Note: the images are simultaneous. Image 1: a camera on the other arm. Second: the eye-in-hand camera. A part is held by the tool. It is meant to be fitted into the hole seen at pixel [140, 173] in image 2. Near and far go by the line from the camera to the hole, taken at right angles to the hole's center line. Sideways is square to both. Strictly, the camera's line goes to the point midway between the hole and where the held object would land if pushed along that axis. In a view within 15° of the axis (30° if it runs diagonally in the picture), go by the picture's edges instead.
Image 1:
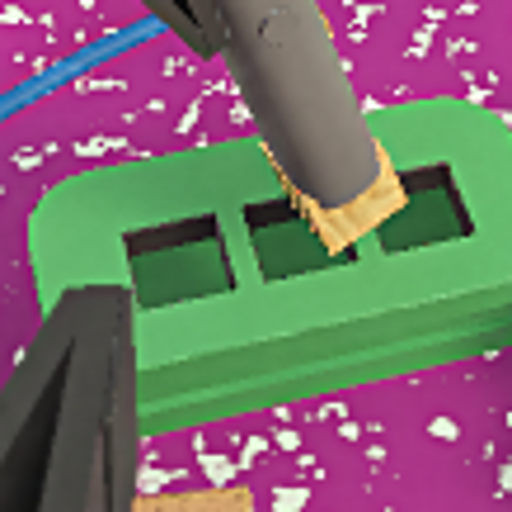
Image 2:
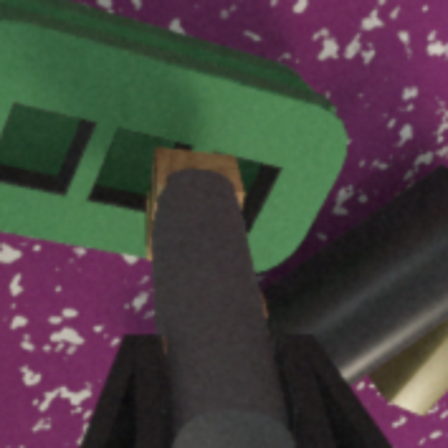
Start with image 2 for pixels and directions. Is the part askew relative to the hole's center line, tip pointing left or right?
right
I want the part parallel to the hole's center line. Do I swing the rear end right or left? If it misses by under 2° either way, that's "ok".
right
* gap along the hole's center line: 3.6 mm
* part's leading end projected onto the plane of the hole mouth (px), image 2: (183, 175)
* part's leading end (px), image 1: (347, 201)
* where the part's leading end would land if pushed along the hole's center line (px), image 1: (346, 215)
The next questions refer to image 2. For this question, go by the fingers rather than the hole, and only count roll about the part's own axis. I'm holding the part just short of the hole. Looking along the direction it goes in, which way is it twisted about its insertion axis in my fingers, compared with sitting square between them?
Clockwise
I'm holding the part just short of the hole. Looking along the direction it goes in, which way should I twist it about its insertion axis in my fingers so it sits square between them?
Counterclockwise
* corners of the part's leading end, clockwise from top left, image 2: (156, 147), (232, 155), (220, 222), (147, 215)
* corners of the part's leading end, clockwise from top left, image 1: (290, 198), (360, 149), (404, 204), (333, 254)
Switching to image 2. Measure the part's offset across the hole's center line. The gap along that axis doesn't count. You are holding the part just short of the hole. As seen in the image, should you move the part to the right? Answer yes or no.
No
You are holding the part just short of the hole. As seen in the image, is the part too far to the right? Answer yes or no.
Yes
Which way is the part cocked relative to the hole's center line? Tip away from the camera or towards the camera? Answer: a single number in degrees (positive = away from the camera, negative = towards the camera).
12
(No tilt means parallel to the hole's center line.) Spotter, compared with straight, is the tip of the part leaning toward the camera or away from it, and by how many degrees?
Away from the camera, 12°
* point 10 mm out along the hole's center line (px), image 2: (155, 202)
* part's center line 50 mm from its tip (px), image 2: (211, 346)
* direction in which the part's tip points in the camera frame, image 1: [0.25, 0.66, 0.71]
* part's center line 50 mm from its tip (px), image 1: (259, 12)
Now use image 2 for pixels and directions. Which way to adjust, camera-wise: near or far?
Near.
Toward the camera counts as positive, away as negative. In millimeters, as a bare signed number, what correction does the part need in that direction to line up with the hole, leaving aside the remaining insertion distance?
5.4
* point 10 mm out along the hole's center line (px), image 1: (298, 194)
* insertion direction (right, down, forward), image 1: [-0.01, 0.74, 0.67]
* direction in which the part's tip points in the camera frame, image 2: [-0.03, -0.40, 0.92]
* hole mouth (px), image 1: (299, 233)
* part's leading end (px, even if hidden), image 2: (189, 185)
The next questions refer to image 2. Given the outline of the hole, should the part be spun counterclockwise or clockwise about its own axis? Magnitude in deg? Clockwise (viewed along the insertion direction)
clockwise, 15°
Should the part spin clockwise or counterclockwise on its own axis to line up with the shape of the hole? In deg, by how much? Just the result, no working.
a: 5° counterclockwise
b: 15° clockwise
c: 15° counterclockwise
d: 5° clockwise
b
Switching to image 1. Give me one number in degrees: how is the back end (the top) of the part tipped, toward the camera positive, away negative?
+5°
